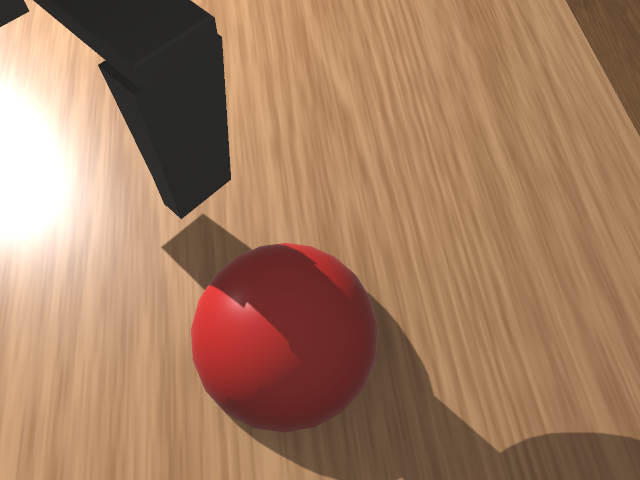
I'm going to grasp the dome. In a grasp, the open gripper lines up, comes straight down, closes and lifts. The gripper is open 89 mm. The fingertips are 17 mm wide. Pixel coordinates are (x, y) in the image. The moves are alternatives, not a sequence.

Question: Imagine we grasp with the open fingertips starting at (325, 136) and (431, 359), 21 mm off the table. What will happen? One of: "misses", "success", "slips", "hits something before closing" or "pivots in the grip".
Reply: misses

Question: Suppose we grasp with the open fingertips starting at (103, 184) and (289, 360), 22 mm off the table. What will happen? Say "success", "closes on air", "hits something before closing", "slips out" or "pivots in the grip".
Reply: hits something before closing
